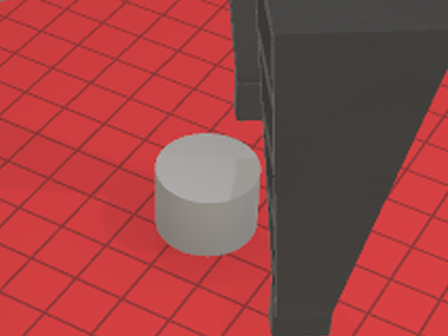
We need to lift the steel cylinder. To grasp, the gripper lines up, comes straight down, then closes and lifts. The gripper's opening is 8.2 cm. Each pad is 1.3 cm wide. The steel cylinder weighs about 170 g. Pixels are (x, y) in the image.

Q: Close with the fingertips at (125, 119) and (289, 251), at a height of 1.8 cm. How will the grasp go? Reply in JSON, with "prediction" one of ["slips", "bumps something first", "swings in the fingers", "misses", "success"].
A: {"prediction": "success"}
